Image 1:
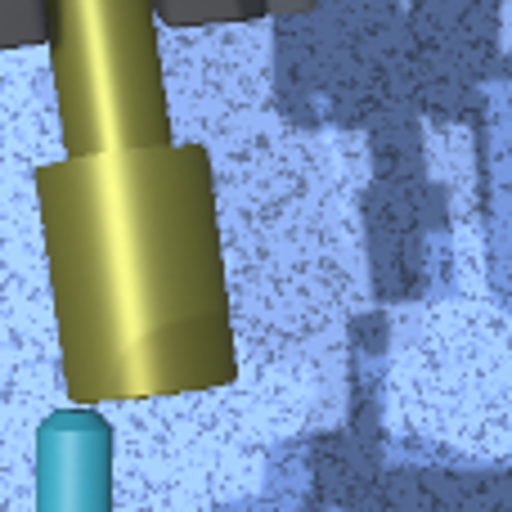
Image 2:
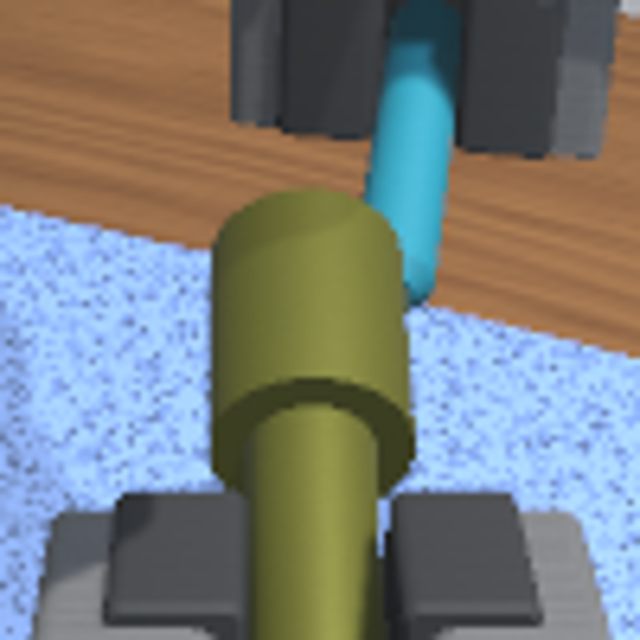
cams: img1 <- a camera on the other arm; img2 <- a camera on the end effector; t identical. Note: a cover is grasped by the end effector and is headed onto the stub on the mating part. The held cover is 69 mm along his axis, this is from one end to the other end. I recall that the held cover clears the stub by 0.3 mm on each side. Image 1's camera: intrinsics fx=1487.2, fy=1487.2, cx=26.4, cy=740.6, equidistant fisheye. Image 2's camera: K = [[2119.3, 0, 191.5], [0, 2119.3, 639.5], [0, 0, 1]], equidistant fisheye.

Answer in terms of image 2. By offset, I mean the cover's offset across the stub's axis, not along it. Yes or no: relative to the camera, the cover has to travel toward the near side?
No
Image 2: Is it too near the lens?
Yes
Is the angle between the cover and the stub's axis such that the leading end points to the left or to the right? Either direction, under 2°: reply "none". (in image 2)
Left
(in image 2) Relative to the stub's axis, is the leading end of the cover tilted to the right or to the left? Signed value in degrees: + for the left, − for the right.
8
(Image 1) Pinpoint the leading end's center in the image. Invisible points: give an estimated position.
(153, 390)
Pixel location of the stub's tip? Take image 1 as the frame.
(75, 410)
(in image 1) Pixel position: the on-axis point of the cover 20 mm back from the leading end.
(120, 157)
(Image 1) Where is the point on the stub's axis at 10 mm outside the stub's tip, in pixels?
(75, 296)
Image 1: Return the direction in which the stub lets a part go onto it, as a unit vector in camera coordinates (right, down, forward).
[0.00, 0.95, 0.31]
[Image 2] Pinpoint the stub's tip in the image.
(390, 294)
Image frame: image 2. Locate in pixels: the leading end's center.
(306, 258)
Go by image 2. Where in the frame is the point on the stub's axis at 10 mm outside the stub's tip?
(377, 383)
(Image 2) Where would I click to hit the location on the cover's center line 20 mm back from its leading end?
(311, 451)
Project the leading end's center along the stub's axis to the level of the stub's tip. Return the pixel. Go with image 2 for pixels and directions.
(309, 240)
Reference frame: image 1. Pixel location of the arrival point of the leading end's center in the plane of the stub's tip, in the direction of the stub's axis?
(152, 416)
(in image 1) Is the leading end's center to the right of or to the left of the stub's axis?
Right
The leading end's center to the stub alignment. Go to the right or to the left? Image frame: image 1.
Left
